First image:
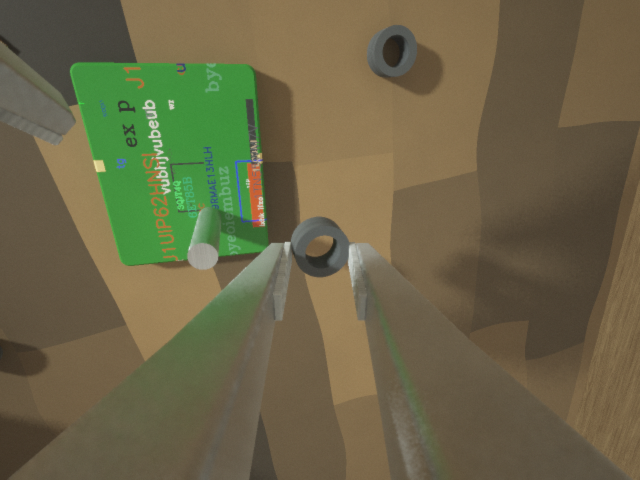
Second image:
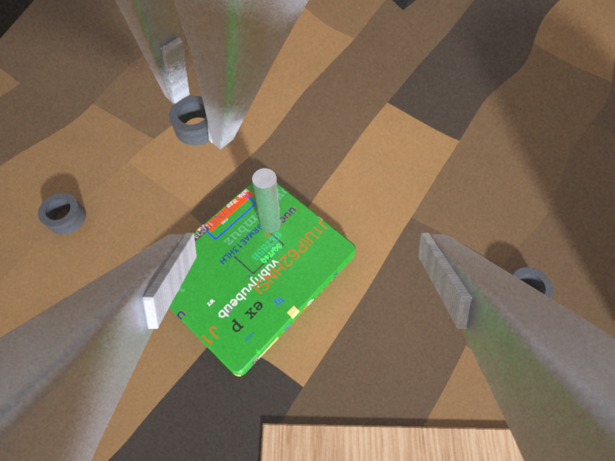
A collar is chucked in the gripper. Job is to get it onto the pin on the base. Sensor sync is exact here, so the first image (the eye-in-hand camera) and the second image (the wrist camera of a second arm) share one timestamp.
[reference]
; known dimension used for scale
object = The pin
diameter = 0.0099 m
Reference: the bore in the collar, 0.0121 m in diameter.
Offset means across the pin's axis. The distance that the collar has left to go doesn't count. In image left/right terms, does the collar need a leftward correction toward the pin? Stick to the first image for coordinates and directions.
Yes
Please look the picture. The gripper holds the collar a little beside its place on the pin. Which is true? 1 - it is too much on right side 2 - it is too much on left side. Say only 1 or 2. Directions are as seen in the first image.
1
